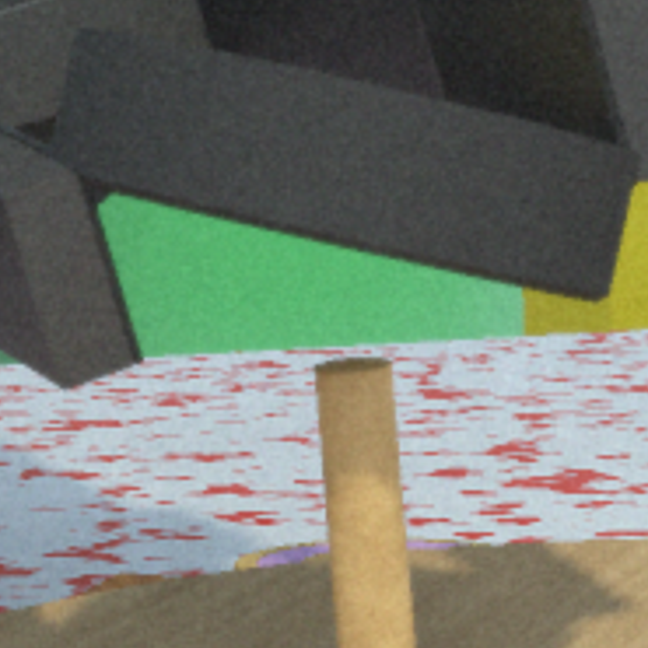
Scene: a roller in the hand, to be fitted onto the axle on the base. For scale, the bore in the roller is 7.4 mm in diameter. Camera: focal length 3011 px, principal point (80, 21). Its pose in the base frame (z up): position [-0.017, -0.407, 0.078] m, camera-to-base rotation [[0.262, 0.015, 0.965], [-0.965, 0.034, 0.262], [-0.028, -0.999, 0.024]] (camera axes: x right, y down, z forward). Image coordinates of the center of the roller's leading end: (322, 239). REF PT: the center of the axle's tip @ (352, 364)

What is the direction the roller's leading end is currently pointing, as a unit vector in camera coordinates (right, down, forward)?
[-0.22, 0.97, -0.04]

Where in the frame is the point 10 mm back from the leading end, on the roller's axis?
(349, 120)

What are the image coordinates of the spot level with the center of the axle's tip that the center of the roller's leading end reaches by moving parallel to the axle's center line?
(332, 354)

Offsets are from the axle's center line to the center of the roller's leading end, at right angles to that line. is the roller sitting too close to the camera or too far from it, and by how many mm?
too far from the camera, 5.0 mm

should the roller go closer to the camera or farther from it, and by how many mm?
closer to the camera, 5.0 mm

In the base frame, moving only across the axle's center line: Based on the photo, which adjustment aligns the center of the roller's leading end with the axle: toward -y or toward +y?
-y

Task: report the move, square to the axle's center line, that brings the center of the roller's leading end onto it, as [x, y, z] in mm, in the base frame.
[-4.6, -2.5, -0.4]

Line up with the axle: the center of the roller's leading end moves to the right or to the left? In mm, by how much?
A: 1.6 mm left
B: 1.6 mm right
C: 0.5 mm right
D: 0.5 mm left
B

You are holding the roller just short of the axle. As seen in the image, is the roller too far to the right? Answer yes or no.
No

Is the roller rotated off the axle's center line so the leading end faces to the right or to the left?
Left

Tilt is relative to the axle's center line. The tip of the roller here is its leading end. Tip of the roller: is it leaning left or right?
Left.

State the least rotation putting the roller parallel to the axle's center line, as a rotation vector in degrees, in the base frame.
[-16, -11, -1]

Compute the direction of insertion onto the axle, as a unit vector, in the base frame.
[0.11, -0.03, -0.99]

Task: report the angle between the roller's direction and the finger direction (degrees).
87

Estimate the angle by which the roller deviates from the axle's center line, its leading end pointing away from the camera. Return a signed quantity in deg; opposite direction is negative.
-8

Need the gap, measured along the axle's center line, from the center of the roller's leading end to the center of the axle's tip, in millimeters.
9.7

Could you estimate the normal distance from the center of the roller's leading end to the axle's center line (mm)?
5.2
